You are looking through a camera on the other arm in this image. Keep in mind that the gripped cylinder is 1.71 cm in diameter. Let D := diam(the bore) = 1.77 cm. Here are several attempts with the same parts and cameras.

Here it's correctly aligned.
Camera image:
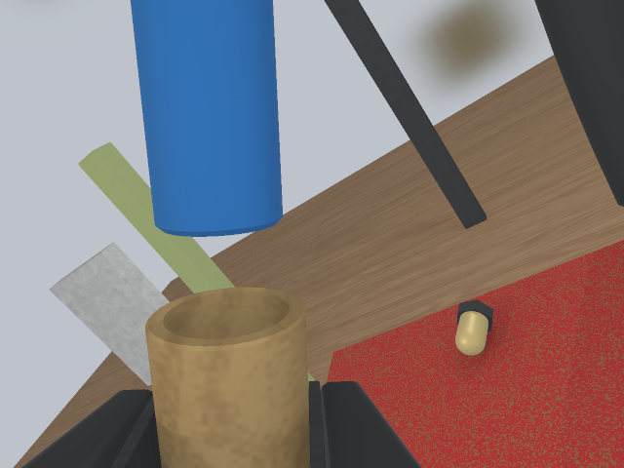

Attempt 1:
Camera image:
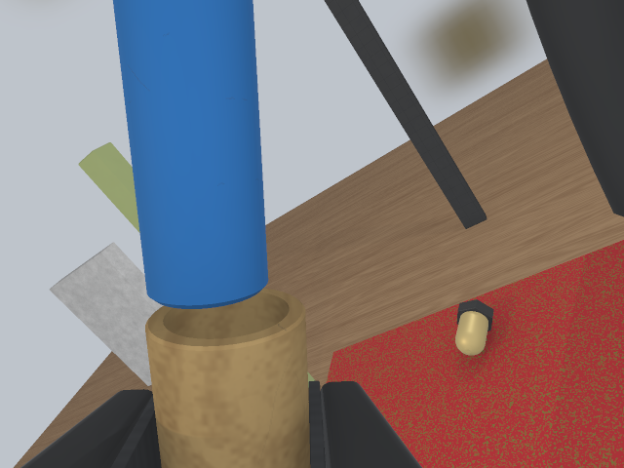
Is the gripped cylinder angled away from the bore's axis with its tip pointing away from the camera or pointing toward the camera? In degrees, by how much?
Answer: 0 degrees
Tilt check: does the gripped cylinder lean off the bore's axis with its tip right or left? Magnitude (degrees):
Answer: 0 degrees
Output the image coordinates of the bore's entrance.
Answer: [227, 311]
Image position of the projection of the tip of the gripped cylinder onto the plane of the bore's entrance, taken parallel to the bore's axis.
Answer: [211, 308]

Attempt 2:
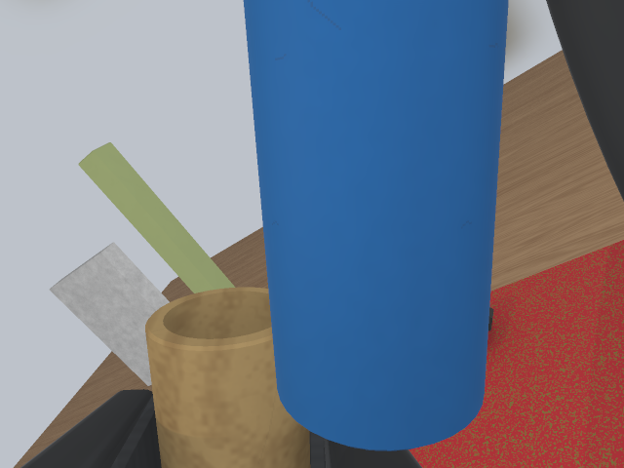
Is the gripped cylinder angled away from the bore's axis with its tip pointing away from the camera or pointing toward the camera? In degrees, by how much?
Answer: Away, 4 degrees
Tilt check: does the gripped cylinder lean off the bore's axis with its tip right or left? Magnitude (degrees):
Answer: Right, 2 degrees
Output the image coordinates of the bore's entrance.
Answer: [227, 311]
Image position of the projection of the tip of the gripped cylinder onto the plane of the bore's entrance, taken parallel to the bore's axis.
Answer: [377, 415]

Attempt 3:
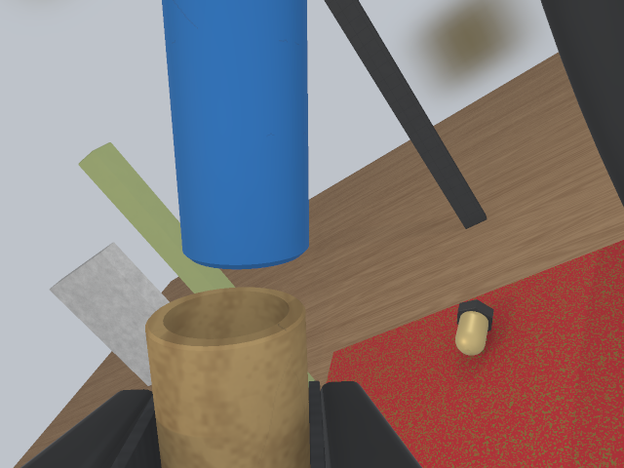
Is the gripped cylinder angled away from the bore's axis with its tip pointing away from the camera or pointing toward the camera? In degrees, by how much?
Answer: Away, 2 degrees
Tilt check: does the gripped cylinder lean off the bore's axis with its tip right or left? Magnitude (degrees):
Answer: Left, 1 degree
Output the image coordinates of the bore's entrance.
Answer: [227, 311]
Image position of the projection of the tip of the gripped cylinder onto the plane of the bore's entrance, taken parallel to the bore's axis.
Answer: [251, 312]

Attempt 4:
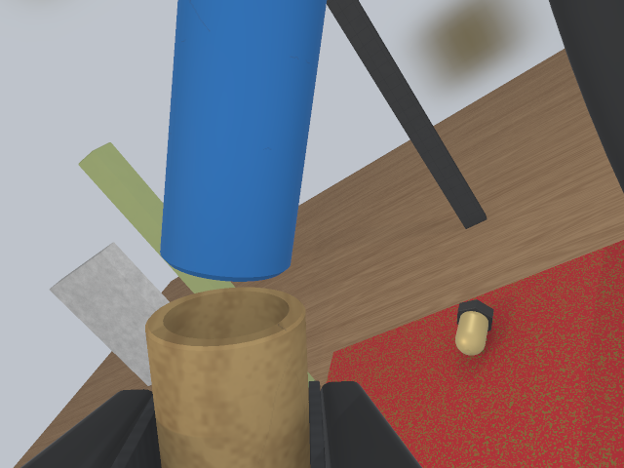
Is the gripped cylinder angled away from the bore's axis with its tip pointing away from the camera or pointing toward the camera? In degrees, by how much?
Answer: Away, 2 degrees
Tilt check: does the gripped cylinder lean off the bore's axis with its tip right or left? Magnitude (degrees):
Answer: Left, 10 degrees
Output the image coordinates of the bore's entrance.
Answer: [227, 311]
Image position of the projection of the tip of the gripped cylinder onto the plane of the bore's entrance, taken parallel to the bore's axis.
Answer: [231, 318]
